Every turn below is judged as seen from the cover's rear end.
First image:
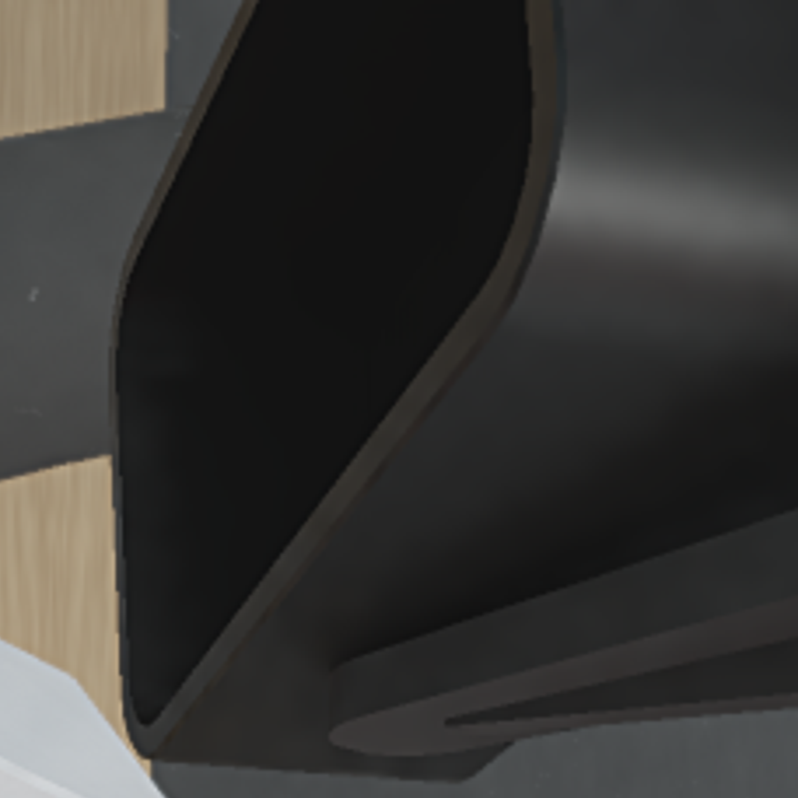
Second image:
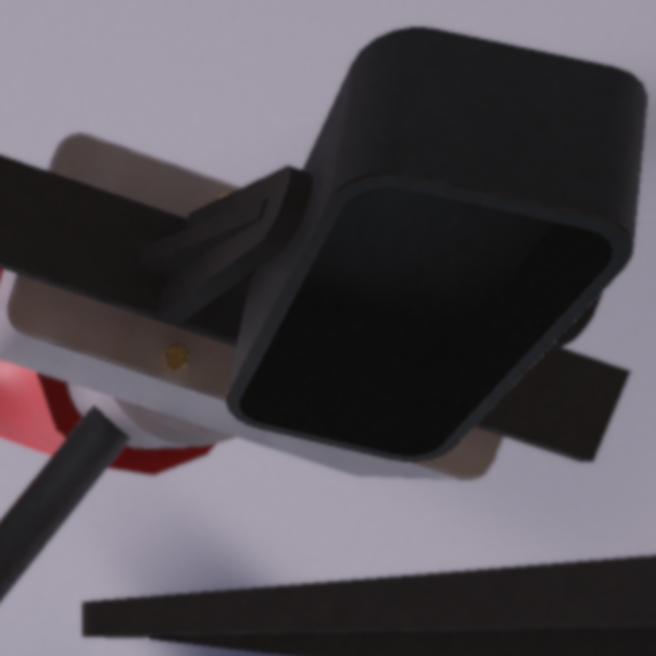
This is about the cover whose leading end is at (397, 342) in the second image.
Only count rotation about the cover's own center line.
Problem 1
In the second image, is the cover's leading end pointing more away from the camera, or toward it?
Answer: toward

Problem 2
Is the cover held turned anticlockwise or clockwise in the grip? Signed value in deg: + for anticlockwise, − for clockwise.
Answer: -8
